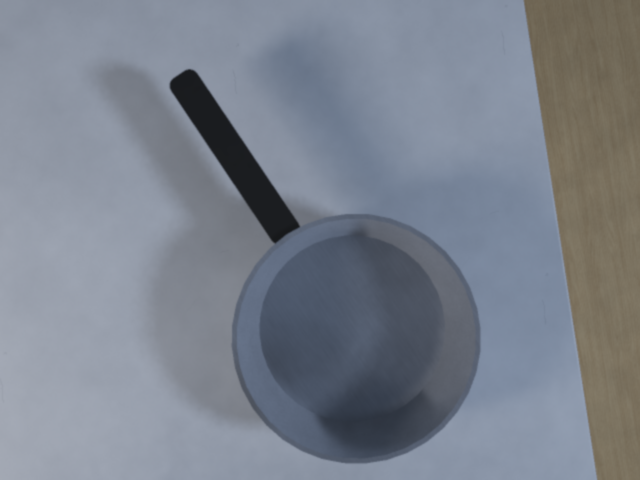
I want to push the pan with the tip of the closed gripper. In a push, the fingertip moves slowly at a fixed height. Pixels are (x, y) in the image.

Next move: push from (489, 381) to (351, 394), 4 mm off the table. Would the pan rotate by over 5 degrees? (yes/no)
yes
